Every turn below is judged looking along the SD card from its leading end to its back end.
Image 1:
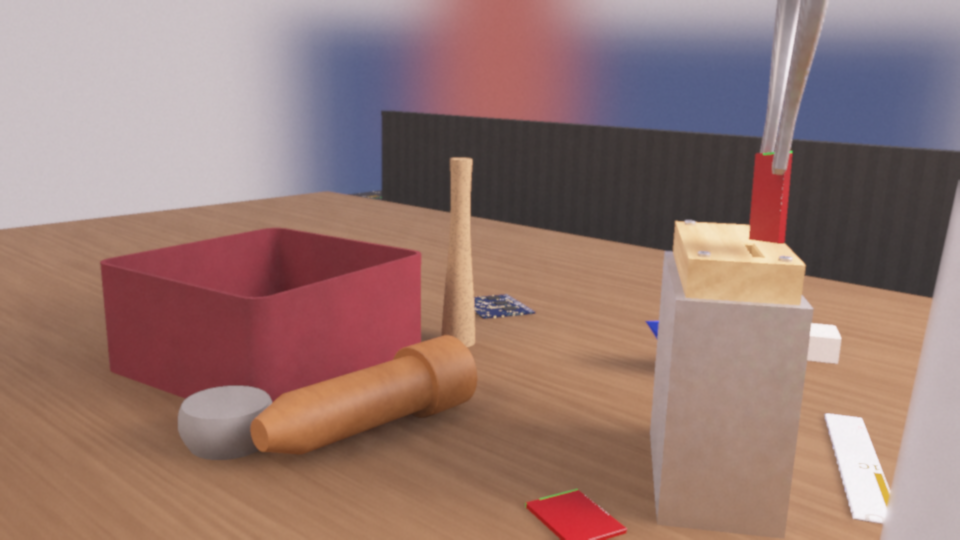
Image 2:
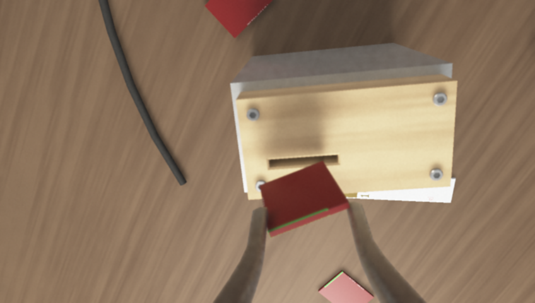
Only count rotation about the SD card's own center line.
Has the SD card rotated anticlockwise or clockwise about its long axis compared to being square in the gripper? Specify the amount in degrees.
15° clockwise
